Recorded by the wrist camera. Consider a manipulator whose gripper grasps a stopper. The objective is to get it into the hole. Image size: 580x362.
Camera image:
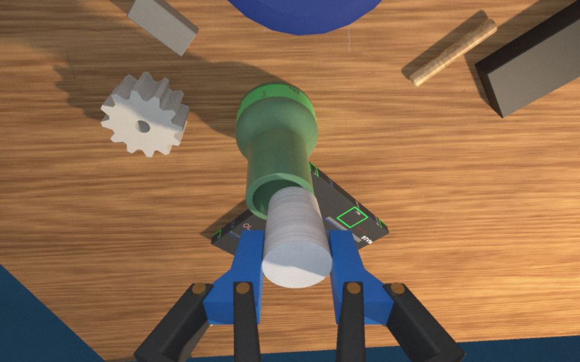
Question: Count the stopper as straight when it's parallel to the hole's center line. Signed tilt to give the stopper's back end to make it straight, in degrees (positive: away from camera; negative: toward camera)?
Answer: +7°
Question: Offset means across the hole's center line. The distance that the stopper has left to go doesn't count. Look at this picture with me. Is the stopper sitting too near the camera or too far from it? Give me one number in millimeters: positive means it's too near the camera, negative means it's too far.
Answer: -3.6 mm
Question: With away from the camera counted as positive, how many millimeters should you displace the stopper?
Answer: -3.6 mm
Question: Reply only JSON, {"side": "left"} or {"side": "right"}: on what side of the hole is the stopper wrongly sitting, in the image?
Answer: {"side": "right"}
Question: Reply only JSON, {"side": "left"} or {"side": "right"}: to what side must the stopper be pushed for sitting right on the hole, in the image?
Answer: {"side": "left"}
